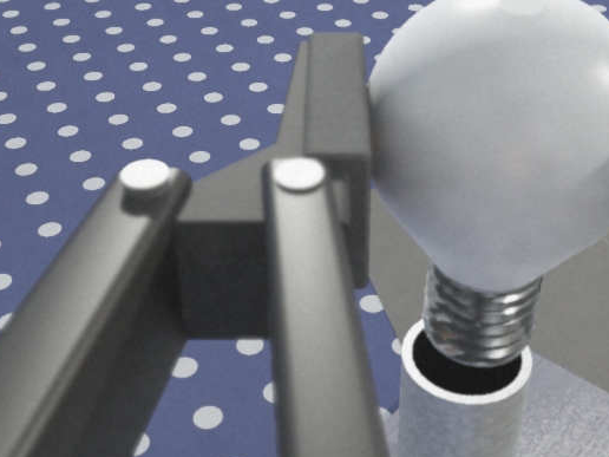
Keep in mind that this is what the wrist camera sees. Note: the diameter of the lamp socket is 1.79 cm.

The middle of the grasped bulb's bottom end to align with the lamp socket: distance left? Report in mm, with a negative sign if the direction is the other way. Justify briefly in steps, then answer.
Leading end at (477, 325), lamp socket at (466, 354)
Gap along the axis ≈ 9.6 mm
Pushed straight in, it lands at (472, 370)
Its miss has a component of 7.4 px right
Scale that way ≈ 6.36 px/mm
Offset = 7.4 / 6.36 = 1.2 mm
Answer: 1.2
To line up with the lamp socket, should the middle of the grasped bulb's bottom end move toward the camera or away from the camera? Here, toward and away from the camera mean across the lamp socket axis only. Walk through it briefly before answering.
Leading end at (477, 325), lamp socket at (466, 354)
Gap along the axis ≈ 9.6 mm
Pushed straight in, it lands at (472, 370)
Its miss has a component of 15.6 px toward the camera
Scale that way ≈ 4.51 px/mm
Offset = 15.6 / 4.51 = 3.5 mm
Answer: away
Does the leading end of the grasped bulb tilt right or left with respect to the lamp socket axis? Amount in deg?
left, 1 degree
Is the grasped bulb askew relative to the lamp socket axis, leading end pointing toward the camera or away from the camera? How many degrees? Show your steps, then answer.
If it were straight, the grasped bulb would be seen about 47° from end-on
It's seen about 41° from end-on
Its back end leans 47 - 41 = 6° toward the camera, so its leading end points away from the camera
Answer: away, 6 degrees
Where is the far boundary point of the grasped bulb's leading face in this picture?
(480, 288)
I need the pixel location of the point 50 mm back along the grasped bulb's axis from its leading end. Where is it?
(514, 51)
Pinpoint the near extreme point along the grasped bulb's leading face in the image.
(473, 365)
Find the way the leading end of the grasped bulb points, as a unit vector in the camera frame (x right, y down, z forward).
[0.00, 0.79, 0.62]
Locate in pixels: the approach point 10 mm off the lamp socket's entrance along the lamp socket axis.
(471, 307)
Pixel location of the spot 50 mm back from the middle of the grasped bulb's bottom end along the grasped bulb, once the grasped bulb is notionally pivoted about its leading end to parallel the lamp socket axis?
(508, 29)
